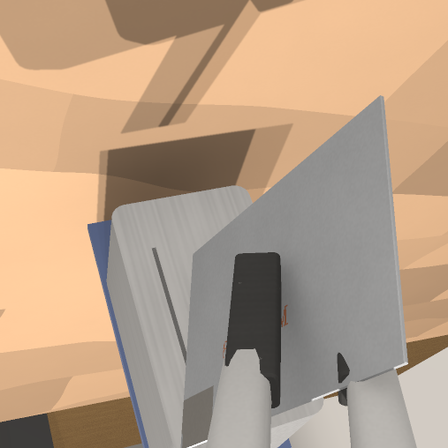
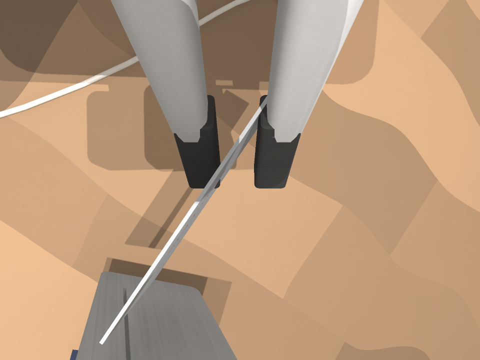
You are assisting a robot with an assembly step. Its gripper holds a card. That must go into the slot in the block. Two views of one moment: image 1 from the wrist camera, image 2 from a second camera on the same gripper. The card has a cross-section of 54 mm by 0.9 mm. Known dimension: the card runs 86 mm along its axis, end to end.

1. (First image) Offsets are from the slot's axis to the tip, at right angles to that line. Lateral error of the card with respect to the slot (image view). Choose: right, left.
Right
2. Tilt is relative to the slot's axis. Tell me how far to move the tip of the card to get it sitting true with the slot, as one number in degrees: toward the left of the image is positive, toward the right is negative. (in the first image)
-17°
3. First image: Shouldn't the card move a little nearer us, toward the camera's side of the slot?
No
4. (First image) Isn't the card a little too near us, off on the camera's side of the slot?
Yes
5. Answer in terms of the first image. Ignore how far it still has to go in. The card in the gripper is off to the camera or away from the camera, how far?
To the camera, 6 mm.
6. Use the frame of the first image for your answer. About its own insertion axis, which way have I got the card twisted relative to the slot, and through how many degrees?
Clockwise, through 19 degrees.
